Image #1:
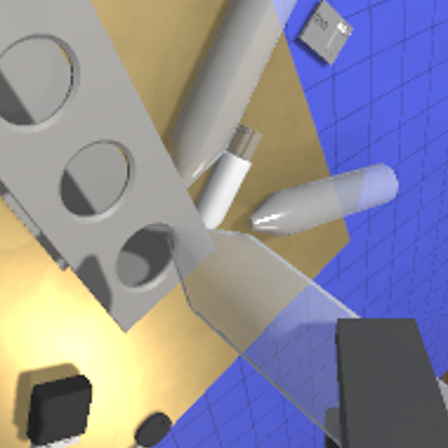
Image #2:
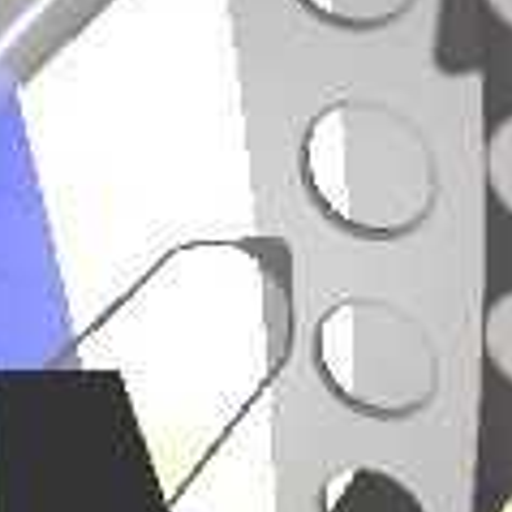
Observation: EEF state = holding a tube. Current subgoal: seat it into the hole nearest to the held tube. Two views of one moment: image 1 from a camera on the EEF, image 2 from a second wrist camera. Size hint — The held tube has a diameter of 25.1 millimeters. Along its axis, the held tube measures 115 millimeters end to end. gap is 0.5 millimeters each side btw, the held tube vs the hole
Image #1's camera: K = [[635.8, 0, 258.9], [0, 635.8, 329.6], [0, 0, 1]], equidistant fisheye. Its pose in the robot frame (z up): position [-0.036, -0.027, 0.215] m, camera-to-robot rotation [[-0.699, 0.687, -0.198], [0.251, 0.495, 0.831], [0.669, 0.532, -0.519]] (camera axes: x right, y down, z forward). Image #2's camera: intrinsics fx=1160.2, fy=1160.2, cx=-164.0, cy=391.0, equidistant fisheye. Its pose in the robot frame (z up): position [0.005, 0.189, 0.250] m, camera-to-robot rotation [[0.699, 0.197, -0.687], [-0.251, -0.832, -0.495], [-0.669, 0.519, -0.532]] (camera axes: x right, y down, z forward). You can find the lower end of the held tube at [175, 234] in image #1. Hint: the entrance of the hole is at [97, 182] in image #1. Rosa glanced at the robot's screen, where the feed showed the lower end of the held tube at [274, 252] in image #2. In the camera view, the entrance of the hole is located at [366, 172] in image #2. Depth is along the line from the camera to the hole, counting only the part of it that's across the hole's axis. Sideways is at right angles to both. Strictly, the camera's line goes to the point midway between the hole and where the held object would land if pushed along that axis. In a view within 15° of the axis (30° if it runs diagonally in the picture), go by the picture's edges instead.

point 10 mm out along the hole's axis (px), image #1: [113, 194]
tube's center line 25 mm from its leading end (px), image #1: [231, 280]
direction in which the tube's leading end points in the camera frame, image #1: [-0.65, -0.56, 0.51]
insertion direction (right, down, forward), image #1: [-0.67, -0.53, 0.52]
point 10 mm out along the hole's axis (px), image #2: [348, 193]
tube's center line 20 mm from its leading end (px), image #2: [225, 308]
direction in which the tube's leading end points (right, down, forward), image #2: [0.65, -0.51, 0.57]
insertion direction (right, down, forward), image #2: [0.67, -0.52, 0.53]
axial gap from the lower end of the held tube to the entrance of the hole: 39.2 mm
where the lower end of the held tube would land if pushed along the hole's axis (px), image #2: [356, 163]
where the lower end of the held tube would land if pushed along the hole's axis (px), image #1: [104, 181]
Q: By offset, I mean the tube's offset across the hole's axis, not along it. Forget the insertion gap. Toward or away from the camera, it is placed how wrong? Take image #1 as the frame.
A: Too far away from the camera
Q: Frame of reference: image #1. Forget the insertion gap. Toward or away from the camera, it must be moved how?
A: Toward the camera
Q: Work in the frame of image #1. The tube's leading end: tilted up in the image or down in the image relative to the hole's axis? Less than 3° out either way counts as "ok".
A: ok
